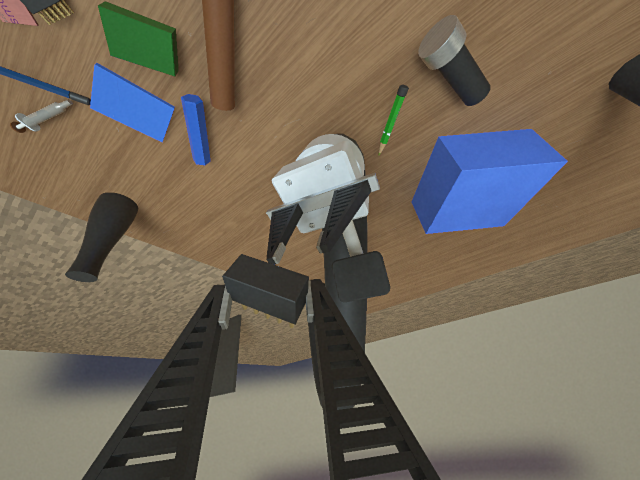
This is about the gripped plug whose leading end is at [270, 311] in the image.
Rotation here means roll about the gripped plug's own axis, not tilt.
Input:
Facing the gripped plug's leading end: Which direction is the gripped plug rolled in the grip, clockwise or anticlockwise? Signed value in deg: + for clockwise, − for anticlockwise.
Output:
-27
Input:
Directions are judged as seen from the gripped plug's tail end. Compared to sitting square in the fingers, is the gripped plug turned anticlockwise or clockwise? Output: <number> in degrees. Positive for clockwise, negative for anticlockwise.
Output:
27
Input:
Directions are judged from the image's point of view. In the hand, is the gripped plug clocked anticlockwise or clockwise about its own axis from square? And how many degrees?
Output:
27° clockwise
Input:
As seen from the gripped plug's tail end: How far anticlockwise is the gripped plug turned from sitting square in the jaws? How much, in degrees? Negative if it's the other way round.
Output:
-27
